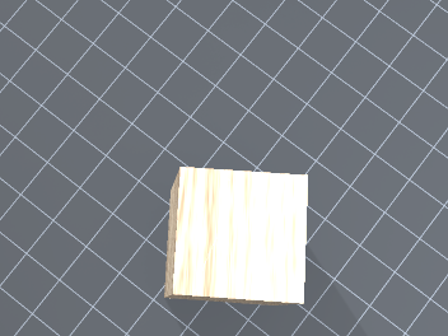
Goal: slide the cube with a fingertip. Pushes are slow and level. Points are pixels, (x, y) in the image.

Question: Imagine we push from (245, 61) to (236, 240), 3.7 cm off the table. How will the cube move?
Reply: It slides along with almost no turn.

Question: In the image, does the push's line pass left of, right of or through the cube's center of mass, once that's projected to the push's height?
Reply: Through it

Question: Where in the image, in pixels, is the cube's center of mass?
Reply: (230, 241)

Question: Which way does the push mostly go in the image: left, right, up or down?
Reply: down
